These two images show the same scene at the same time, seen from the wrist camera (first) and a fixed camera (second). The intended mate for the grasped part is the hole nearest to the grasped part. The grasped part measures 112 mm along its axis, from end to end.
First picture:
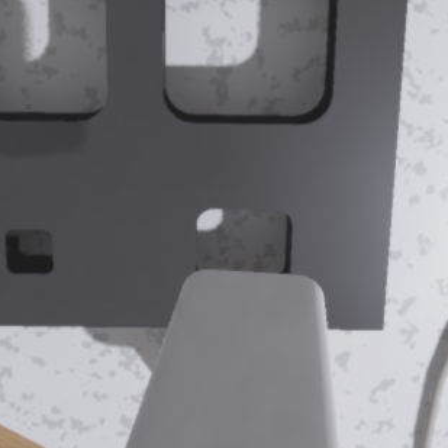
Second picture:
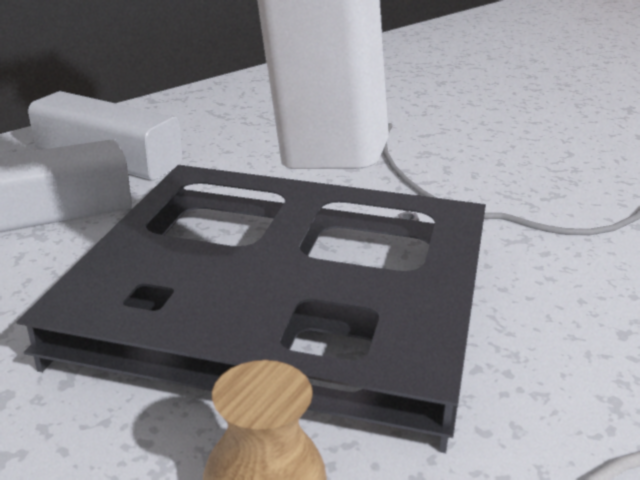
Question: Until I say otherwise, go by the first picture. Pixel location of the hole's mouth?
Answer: (243, 254)

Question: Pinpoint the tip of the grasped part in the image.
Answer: (251, 335)

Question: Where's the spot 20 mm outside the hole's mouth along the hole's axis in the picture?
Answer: (246, 277)

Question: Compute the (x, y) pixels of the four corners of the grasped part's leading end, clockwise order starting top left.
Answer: (185, 269), (321, 277), (317, 401), (186, 389)

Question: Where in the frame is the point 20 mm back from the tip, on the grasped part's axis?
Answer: (247, 379)

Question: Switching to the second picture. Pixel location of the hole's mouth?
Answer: (330, 327)

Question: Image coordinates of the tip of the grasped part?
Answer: (336, 150)

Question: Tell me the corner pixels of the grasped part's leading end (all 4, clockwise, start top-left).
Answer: (304, 134), (388, 133), (373, 168), (279, 169)

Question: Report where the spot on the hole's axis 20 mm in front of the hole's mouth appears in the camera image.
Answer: (331, 291)

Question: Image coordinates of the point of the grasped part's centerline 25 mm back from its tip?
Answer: (330, 91)

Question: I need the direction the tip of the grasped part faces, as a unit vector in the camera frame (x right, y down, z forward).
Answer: [0.11, 0.88, 0.47]

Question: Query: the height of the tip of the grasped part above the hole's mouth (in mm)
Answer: 81.0

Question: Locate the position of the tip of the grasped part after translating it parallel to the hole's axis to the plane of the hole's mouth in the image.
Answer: (331, 310)

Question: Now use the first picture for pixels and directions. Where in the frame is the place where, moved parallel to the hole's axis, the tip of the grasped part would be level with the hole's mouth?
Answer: (237, 224)

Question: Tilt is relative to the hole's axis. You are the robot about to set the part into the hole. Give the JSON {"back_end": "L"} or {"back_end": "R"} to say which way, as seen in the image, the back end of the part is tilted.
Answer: {"back_end": "L"}

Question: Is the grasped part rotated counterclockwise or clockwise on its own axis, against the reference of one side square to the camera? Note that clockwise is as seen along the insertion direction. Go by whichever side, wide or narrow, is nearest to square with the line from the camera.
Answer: counterclockwise

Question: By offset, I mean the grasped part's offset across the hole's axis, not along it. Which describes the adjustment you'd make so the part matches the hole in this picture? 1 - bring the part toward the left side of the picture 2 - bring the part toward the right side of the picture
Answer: 2

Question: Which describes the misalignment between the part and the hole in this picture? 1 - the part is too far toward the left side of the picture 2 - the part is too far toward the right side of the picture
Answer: 1

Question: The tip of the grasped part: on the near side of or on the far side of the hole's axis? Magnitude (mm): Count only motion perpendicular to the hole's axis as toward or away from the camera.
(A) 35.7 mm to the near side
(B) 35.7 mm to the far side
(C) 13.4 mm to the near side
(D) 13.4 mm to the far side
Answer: C

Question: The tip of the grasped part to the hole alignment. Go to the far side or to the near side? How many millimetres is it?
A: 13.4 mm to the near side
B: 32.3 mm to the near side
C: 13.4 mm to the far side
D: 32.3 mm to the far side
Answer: C

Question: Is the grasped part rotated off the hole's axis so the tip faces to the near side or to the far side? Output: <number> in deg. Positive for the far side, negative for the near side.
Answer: 2

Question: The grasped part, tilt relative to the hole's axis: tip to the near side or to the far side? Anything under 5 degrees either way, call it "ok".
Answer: ok

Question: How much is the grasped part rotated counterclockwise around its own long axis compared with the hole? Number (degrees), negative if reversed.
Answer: 1
